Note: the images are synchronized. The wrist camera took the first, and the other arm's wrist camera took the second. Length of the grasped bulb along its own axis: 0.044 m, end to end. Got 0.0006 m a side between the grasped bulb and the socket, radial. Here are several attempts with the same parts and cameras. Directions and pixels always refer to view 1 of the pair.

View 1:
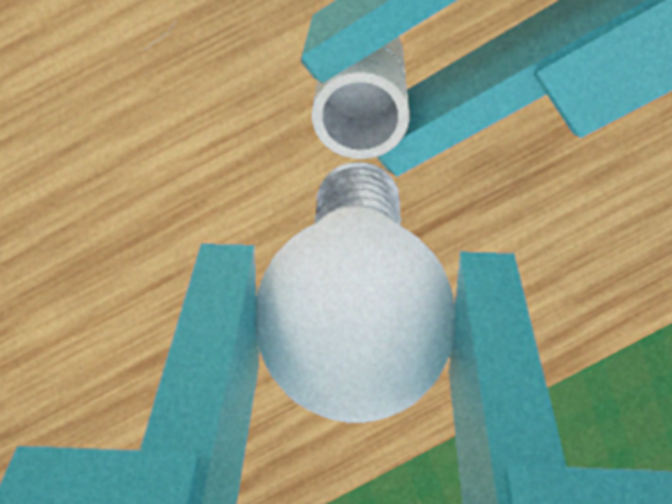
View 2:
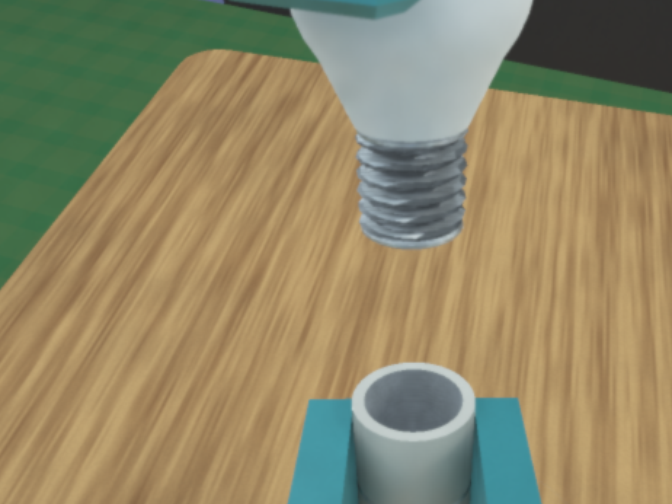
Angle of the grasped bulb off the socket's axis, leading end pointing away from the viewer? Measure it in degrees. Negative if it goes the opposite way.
0.0
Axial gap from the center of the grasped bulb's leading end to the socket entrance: 29 mm

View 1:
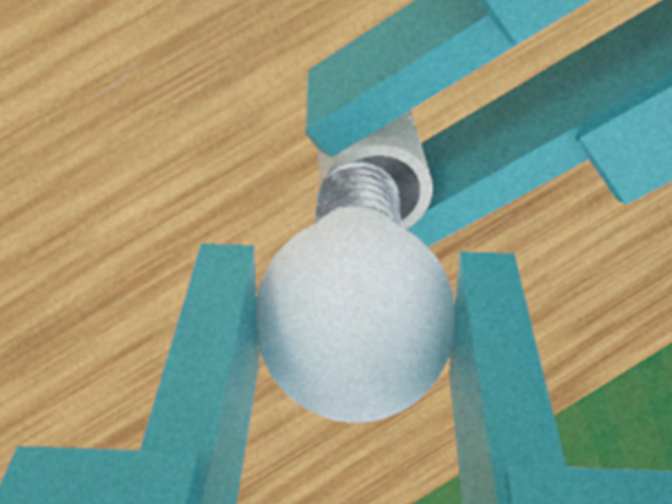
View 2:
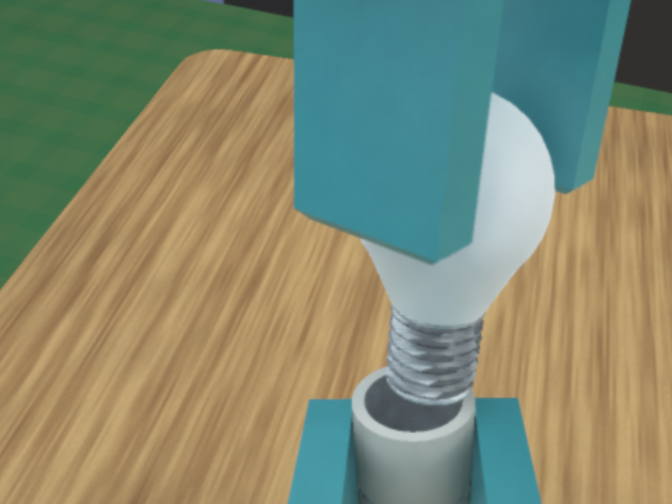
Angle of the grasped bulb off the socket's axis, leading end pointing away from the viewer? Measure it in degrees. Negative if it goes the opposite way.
2.9
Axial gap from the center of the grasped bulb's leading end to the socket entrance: 2 mm

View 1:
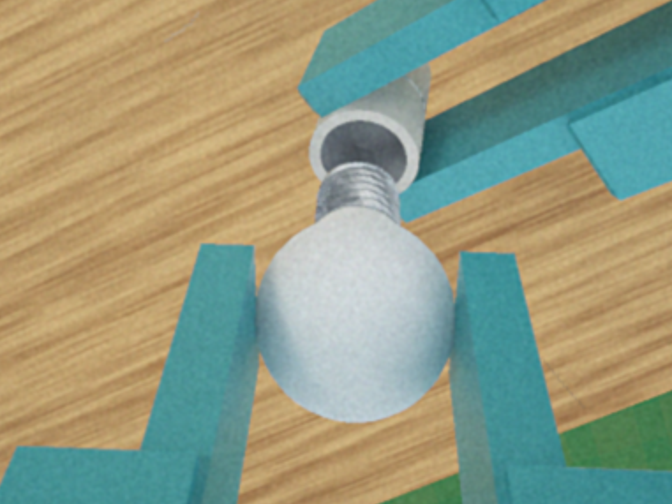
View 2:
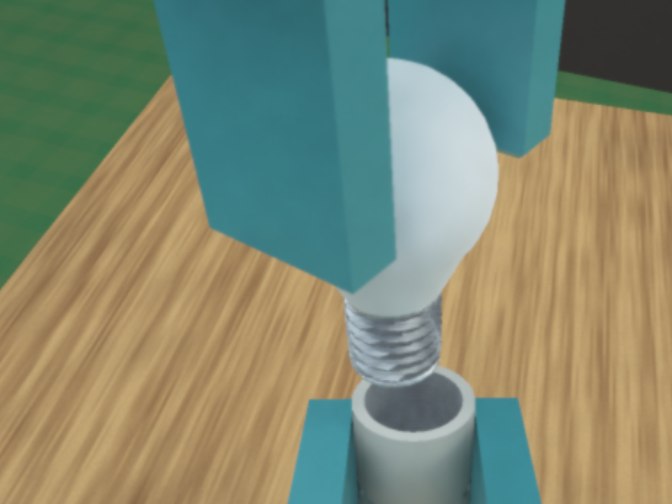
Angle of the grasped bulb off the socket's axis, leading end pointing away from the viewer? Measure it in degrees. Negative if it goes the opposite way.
5.3
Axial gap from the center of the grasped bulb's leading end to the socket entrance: 7 mm

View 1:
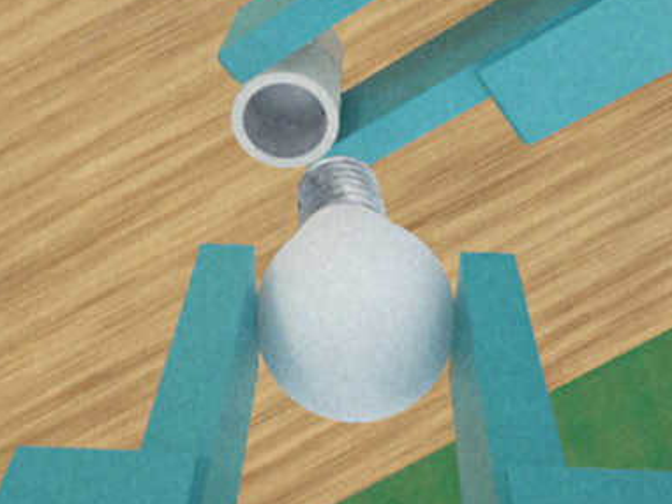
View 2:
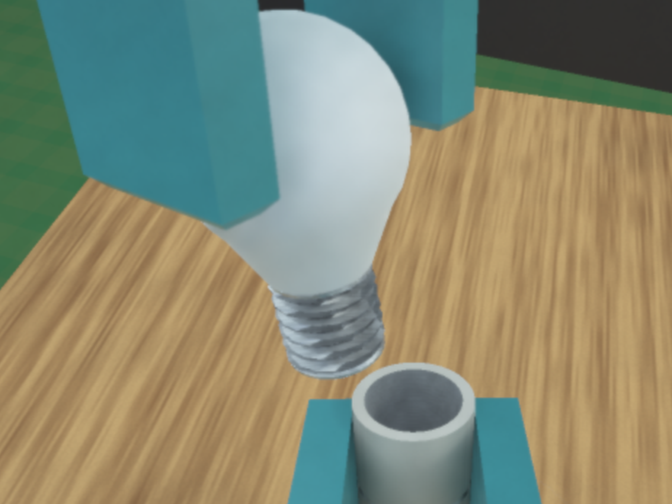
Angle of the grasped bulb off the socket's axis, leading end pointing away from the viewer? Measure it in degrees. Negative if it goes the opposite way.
-2.1
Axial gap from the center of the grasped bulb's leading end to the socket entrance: 13 mm

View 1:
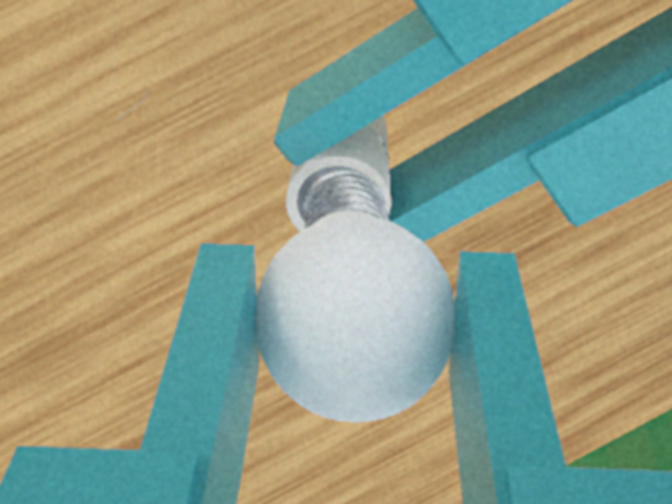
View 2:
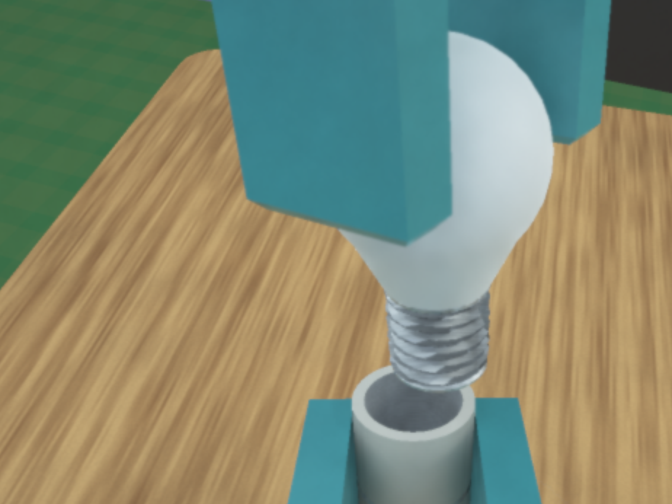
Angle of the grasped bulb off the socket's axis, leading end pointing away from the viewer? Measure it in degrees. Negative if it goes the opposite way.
0.4
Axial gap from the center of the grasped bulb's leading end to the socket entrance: 10 mm
